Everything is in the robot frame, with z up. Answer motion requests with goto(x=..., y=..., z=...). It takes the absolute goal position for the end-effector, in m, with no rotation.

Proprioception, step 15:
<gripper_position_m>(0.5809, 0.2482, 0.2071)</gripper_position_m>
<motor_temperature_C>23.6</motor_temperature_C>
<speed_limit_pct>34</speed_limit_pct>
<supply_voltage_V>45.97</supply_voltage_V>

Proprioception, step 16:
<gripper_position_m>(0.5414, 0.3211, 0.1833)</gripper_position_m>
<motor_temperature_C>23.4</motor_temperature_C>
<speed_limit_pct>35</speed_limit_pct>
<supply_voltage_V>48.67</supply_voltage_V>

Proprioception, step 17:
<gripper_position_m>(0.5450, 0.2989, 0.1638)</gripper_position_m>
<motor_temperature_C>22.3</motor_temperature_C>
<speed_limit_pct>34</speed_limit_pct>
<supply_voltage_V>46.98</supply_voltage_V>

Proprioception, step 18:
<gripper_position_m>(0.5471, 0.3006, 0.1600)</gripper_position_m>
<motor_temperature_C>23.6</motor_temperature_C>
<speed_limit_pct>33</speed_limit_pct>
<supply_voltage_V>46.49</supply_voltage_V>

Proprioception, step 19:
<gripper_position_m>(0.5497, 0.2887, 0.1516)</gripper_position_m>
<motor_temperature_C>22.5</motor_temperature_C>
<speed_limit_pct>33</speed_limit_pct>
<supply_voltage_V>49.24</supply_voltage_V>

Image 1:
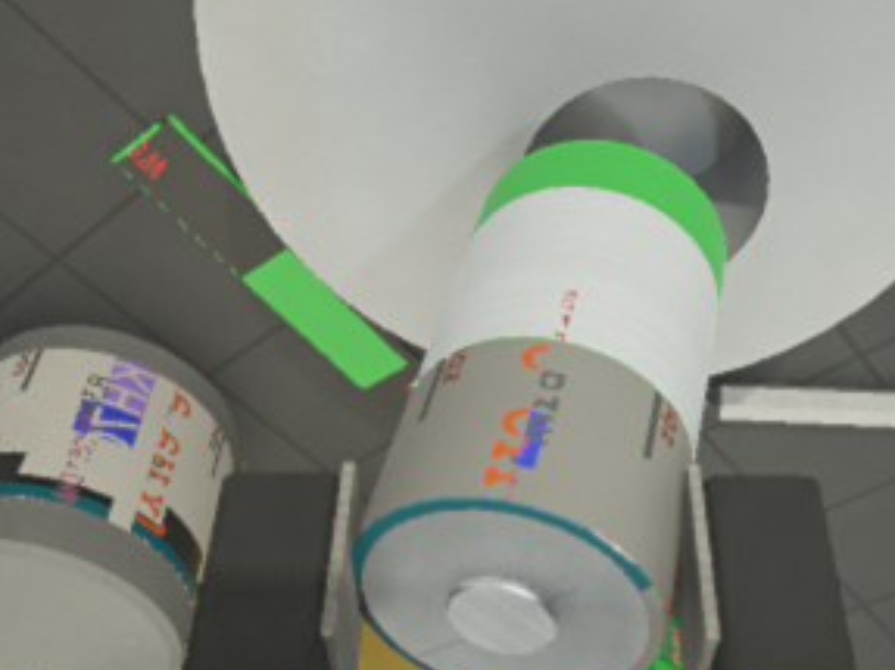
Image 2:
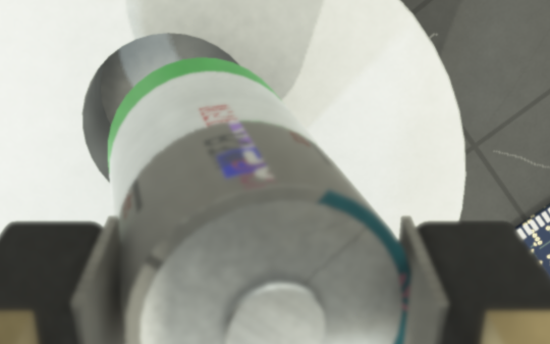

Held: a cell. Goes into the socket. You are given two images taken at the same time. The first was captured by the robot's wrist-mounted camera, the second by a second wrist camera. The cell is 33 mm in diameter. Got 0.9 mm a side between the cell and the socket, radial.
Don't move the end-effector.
goto(x=0.5497, y=0.2887, z=0.1516)
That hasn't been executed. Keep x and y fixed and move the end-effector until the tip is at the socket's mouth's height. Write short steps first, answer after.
Now at (0.5497, 0.2887, 0.1516)
Move by (0.0000, 0.0000, -0.0140)
x: 0.5497 + 0.0000 = 0.5497
y: 0.2887 + 0.0000 = 0.2887
z: 0.1516 - 0.0140 = 0.1376
=> goto(x=0.5497, y=0.2887, z=0.1376)
